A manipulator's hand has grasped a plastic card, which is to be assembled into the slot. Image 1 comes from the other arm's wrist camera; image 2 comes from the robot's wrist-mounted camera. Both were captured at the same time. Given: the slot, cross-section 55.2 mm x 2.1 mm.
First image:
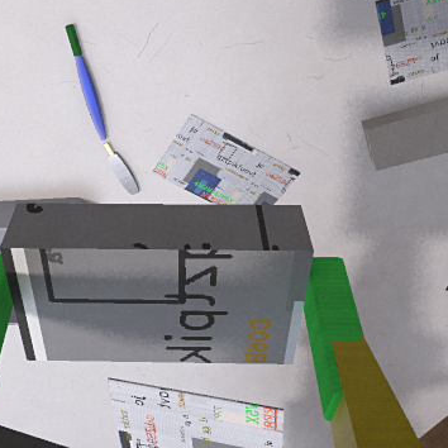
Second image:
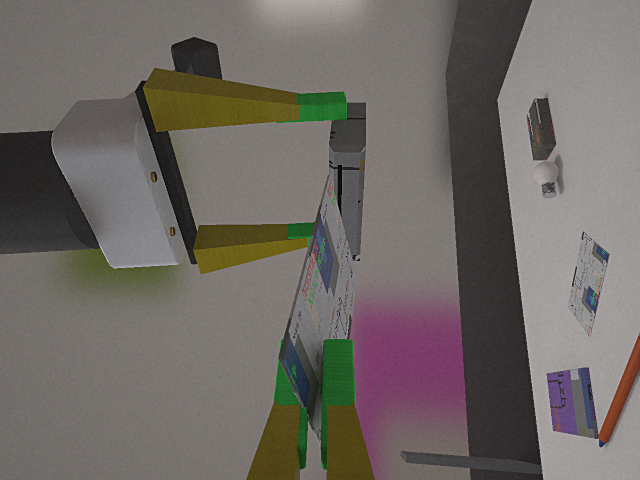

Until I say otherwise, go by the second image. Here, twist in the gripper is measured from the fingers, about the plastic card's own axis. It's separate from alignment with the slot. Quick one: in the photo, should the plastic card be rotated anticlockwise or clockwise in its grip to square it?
It should be rotated clockwise in its grip.
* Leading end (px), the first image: (191, 393)
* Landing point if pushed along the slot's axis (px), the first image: (193, 343)
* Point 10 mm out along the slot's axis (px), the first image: (156, 374)
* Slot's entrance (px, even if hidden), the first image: (155, 352)
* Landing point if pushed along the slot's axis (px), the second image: (345, 196)

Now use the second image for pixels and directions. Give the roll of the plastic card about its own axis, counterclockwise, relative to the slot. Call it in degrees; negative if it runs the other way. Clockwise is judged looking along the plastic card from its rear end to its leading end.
13
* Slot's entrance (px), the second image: (339, 214)

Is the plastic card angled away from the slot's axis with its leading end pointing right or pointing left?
Right

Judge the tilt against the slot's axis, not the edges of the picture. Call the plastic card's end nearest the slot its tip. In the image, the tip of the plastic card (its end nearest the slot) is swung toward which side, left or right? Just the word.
right

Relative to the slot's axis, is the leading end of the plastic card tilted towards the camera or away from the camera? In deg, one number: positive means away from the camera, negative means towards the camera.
4

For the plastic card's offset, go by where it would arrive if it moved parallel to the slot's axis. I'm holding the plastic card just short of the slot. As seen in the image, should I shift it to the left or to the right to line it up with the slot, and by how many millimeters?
To the left, 2 mm

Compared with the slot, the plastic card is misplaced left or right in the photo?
Right
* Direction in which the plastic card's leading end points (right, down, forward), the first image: [-0.09, -0.87, -0.48]
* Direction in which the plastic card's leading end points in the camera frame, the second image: [0.15, -0.61, 0.77]
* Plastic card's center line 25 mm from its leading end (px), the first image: (196, 443)
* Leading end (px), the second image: (343, 230)
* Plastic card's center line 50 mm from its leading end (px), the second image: (327, 320)

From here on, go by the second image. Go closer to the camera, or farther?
Farther.

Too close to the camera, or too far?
Too close.
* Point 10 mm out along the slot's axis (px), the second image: (338, 227)
